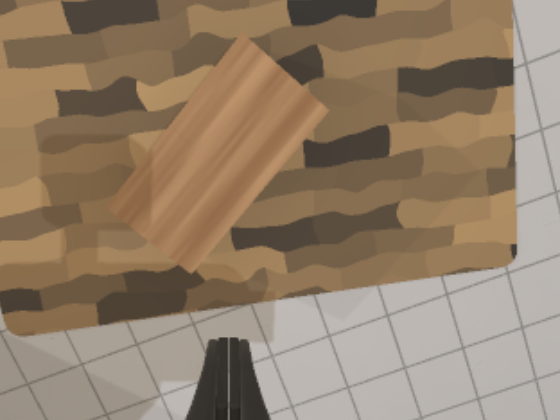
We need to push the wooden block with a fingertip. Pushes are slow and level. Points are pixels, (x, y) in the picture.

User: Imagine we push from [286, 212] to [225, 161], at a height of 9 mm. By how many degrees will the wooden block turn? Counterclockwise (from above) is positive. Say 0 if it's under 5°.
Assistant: 0
